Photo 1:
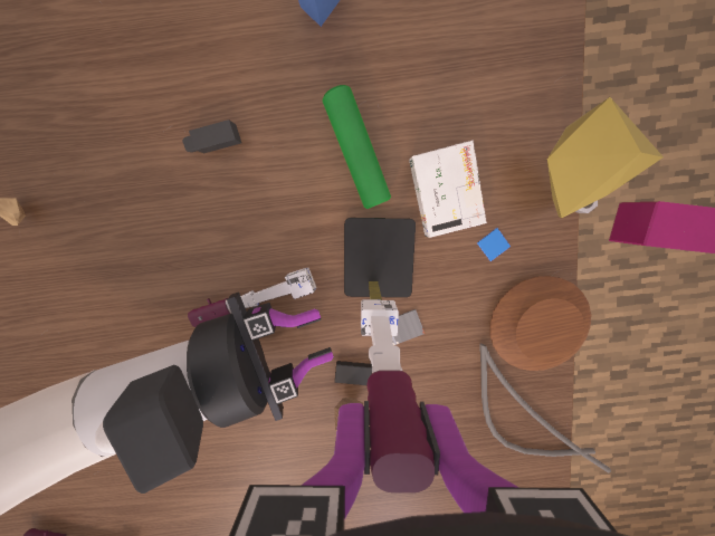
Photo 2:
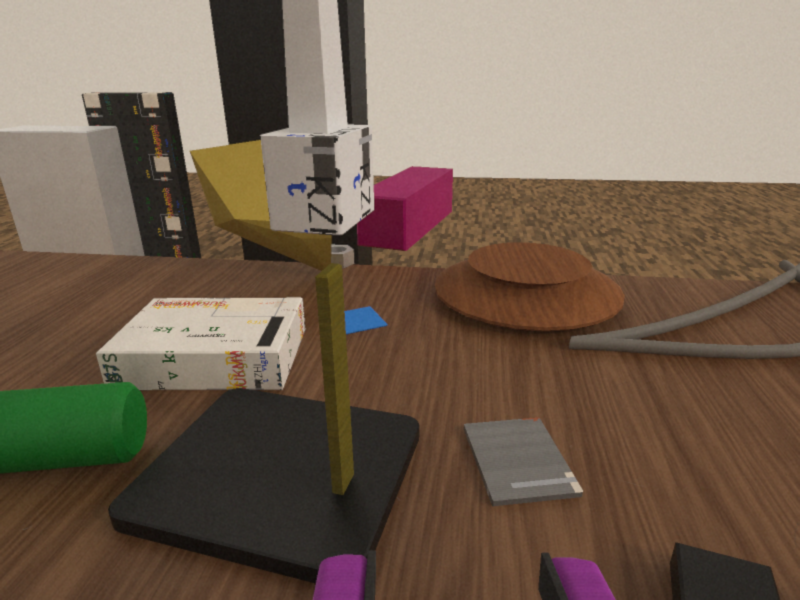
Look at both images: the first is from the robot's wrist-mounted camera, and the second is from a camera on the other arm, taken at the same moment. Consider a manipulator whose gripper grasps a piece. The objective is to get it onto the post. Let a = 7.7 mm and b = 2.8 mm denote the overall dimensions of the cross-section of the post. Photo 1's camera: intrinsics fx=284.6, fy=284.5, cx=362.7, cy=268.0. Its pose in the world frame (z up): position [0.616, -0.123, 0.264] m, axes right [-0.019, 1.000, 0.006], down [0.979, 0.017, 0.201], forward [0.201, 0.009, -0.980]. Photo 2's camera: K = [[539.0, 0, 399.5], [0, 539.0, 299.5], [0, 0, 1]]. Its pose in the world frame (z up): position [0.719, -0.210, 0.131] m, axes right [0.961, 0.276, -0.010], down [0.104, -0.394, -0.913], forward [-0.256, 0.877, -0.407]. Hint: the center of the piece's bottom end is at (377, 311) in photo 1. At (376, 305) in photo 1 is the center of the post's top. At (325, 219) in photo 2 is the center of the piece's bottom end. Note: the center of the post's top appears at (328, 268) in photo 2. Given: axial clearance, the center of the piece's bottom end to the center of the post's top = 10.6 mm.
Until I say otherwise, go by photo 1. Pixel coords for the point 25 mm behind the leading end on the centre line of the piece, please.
(380, 328)
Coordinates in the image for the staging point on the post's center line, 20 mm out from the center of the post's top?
(378, 317)
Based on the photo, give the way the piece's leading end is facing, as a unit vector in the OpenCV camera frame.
[-0.01, -0.20, 0.98]
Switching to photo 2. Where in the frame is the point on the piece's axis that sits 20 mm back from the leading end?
(318, 115)
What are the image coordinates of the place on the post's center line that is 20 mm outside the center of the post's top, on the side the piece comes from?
(322, 172)
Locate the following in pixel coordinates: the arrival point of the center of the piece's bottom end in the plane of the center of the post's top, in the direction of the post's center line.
(328, 268)
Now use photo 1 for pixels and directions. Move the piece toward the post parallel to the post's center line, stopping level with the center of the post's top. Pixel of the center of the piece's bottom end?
(376, 305)
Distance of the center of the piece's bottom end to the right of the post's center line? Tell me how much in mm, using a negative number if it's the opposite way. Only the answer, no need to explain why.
0.0
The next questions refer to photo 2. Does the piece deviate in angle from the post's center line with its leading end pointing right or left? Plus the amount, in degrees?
0°
